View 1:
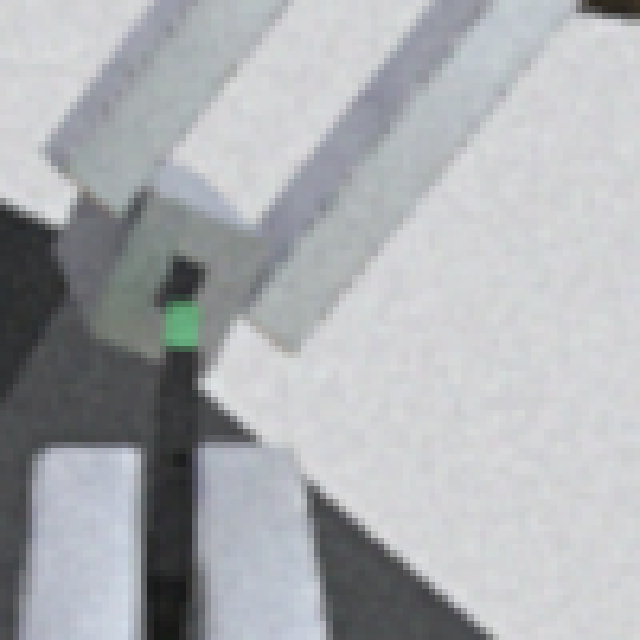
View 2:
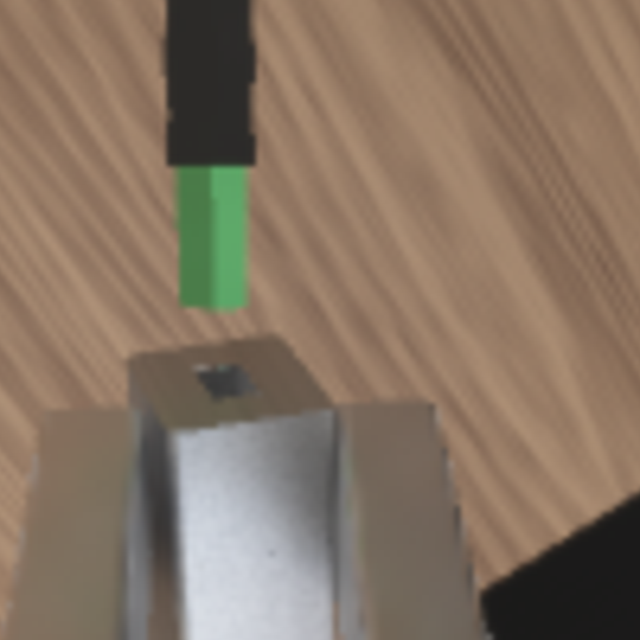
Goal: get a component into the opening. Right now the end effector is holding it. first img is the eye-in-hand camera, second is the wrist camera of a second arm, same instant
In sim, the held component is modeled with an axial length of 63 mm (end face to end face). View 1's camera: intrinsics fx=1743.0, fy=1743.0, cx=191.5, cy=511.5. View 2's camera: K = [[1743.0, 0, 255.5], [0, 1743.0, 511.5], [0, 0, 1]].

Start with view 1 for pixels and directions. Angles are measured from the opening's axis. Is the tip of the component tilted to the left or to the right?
The tip is tilted to the right.

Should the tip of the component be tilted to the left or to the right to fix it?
The tip should be tilted to the left.

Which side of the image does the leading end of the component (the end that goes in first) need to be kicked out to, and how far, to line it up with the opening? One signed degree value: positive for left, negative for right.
11.5°

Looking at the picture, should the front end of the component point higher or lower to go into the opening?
lower

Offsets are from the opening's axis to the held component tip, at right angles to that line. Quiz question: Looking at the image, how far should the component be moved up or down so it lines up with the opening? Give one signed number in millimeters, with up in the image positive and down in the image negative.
+3.3 mm

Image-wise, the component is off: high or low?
Low
